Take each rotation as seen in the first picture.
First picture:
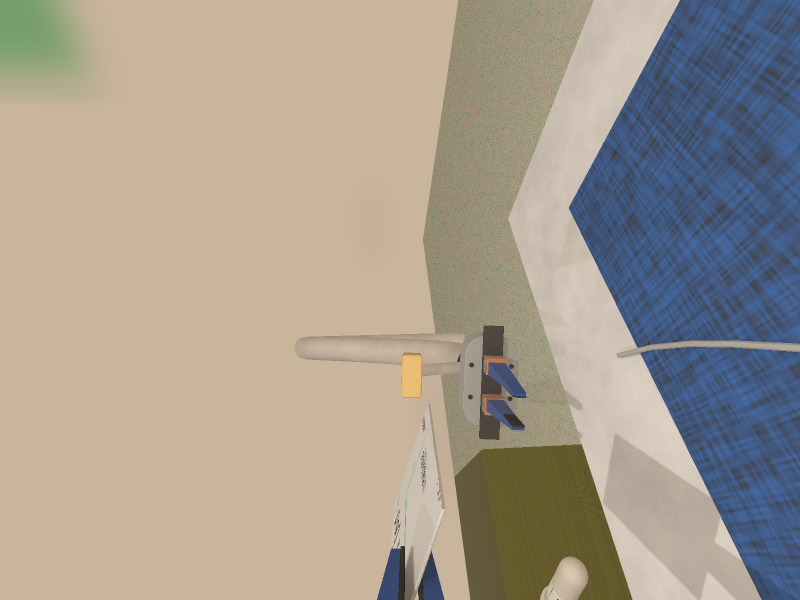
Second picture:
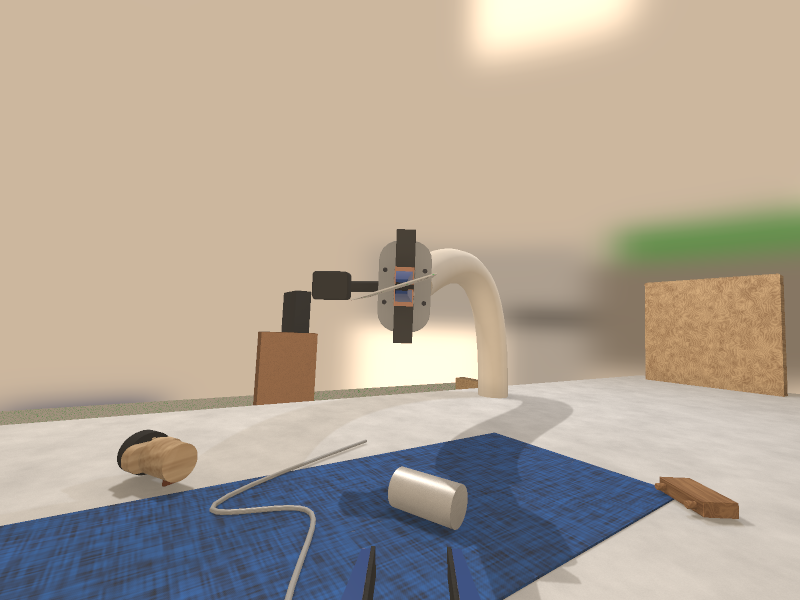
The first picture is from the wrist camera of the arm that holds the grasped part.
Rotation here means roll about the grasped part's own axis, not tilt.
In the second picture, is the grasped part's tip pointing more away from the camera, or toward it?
Toward
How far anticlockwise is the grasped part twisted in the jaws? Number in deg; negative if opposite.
-19
